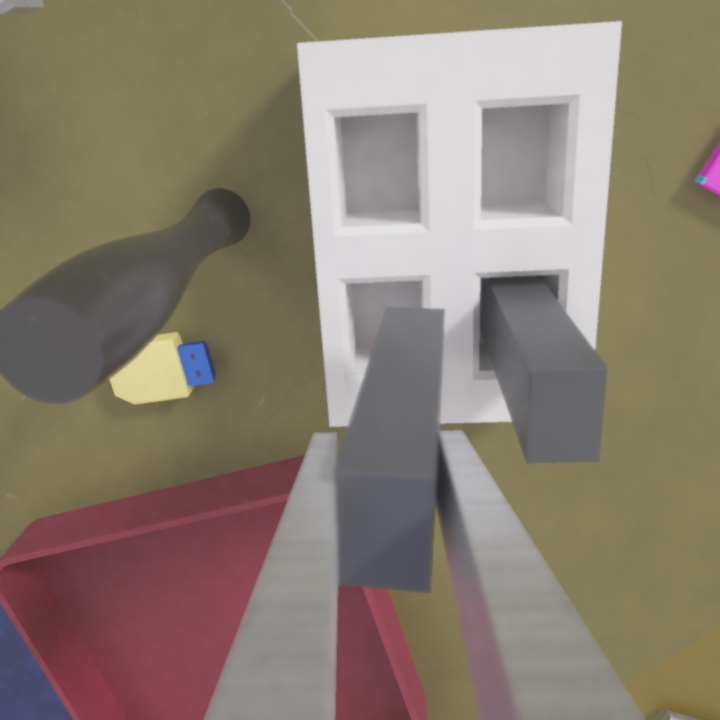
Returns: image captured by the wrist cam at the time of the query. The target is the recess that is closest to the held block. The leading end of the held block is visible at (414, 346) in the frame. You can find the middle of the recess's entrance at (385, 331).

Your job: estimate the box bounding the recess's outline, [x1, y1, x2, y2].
[344, 282, 425, 378]
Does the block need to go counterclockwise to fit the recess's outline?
Yes
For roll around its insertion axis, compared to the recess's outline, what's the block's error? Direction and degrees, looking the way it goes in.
Clockwise 3°
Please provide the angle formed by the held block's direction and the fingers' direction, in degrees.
9°
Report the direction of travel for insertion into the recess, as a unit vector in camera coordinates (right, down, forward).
[0.05, -0.38, 0.92]
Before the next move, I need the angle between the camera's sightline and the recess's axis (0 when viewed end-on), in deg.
20°
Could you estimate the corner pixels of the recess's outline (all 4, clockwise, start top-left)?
(344, 285), (423, 282), (425, 375), (351, 378)
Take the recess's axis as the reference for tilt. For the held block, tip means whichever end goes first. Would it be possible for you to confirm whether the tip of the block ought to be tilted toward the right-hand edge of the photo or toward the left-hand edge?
It ought to be tilted toward the left-hand edge.
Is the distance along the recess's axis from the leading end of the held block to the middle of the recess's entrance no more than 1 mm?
no
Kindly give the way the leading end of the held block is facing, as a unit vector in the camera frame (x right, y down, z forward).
[0.13, -0.38, 0.91]
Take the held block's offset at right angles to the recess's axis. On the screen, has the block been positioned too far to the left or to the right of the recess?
It has been positioned too far to the right.
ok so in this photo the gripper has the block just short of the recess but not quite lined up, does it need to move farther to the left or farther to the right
farther to the left
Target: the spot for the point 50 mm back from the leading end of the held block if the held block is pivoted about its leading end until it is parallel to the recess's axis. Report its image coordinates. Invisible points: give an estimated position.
(422, 448)
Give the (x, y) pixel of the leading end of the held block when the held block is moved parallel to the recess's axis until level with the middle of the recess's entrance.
(413, 327)
